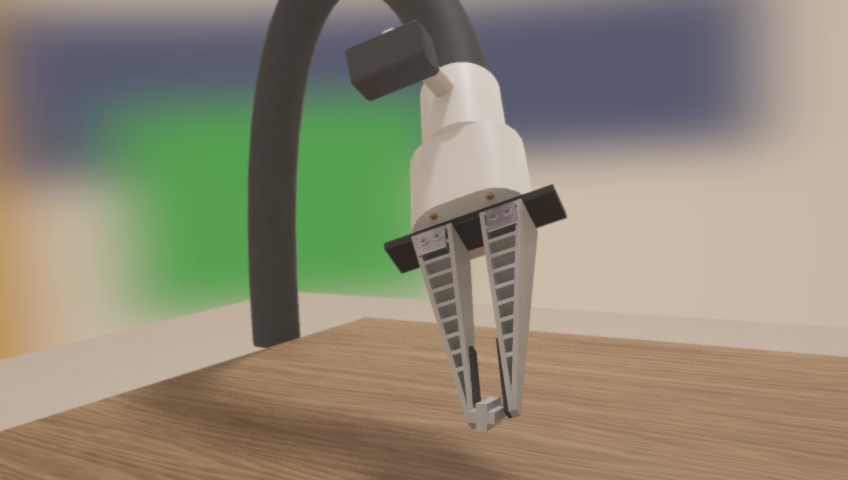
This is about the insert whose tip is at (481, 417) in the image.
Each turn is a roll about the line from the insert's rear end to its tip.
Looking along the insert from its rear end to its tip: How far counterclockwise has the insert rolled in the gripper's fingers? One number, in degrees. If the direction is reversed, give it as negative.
17
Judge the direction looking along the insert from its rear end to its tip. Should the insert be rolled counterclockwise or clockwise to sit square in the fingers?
clockwise
